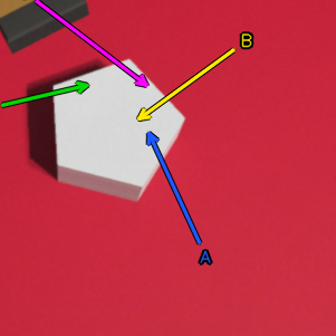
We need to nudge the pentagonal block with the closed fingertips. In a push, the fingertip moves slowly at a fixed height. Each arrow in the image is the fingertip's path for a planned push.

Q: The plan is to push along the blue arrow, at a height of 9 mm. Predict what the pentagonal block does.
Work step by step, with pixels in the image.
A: The push goes from (199, 242) to (149, 133).
In the image, it goes mostly up.
The center of mass is at (111, 131).
The push's line passes right of the center of mass.
Pushing up, right of the center of mass, turns it counterclockwise.
Answer: It slides, and turns counterclockwise by about 20° (seen from above).
